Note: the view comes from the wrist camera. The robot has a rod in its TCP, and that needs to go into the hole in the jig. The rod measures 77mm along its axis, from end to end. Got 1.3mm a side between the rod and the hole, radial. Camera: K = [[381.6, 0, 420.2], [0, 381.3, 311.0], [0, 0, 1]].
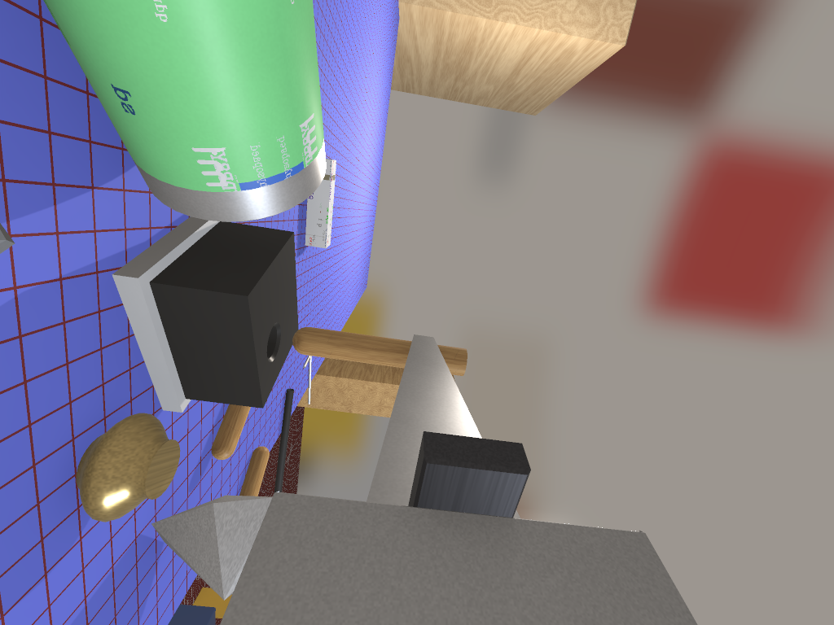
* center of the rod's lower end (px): (293, 339)
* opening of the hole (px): (274, 342)
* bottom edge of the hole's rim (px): (271, 359)
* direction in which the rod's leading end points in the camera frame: [-0.99, -0.14, -0.07]
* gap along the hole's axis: 9 mm
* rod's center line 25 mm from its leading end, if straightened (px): (350, 346)
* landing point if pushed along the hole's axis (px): (272, 336)

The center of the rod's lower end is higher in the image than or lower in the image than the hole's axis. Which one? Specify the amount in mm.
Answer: 3 mm higher

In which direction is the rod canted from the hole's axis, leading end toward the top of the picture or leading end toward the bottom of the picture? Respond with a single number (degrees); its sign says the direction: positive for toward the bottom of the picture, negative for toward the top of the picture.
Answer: 0

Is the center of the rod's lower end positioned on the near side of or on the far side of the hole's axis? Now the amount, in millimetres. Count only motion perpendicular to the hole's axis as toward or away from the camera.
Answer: 3 mm to the near side

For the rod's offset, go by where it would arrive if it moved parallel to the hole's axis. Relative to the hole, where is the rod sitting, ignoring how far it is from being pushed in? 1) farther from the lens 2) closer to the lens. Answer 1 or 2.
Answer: 2
